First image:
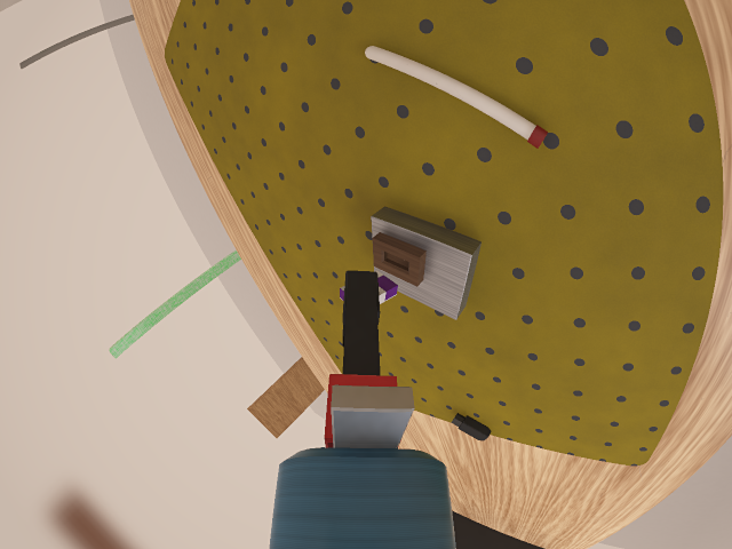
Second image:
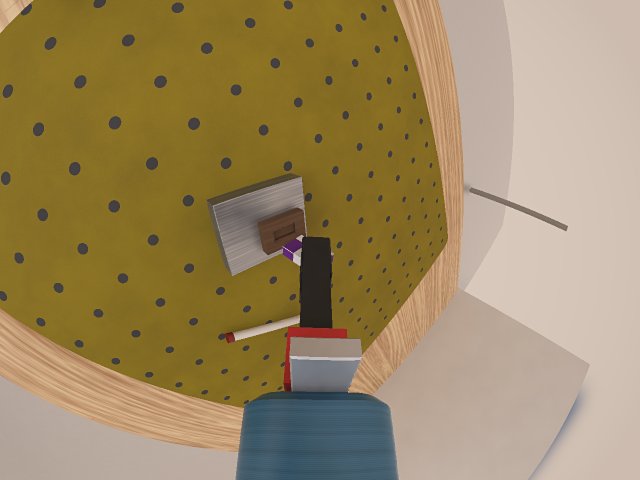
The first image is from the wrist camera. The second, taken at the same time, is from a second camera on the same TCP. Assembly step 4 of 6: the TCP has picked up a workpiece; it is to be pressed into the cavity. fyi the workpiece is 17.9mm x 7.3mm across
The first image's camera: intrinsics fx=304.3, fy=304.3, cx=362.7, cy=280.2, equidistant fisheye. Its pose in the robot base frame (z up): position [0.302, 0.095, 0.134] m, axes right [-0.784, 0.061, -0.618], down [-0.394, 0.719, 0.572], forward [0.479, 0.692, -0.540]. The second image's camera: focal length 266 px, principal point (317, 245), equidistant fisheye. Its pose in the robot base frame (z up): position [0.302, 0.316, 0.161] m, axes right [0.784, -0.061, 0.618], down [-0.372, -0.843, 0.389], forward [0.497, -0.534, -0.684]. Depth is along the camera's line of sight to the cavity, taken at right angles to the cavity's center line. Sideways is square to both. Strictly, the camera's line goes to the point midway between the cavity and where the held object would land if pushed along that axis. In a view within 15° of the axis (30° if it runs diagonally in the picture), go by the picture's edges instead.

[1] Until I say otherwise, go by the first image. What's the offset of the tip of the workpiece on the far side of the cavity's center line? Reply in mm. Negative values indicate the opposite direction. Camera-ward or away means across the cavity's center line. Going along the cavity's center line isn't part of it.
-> -3
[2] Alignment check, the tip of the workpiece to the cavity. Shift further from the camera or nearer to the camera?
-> Further
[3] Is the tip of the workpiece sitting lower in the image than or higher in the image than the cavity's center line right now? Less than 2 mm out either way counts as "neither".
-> Lower
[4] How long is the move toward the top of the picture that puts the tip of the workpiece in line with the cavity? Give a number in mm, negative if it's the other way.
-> +5
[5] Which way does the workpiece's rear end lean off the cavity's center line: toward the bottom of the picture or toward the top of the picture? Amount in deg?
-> 14 degrees up
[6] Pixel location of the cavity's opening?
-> (395, 262)
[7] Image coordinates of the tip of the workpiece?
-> (386, 282)
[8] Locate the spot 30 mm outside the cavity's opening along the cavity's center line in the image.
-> (366, 290)
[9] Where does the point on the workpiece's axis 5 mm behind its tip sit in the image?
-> (380, 285)
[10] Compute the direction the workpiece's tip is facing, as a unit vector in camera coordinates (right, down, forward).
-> [0.75, -0.37, 0.54]
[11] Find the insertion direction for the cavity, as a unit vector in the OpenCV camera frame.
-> [0.62, -0.57, 0.54]
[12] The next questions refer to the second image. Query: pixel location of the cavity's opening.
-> (285, 232)
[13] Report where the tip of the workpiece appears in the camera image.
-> (292, 244)
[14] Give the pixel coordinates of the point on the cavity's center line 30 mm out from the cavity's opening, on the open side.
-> (310, 248)
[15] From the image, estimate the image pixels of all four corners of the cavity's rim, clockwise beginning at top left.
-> (274, 232), (295, 223), (296, 232), (275, 241)
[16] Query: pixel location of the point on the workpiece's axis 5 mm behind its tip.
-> (297, 247)
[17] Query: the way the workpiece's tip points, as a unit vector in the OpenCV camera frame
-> [-0.75, -0.44, 0.49]
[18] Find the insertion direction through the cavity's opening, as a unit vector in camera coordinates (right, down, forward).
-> [-0.62, -0.39, 0.68]
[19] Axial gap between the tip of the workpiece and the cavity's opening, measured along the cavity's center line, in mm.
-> 18 mm
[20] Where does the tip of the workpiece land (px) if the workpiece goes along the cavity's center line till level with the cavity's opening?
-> (278, 235)
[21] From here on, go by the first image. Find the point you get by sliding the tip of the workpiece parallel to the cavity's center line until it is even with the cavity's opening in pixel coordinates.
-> (402, 266)
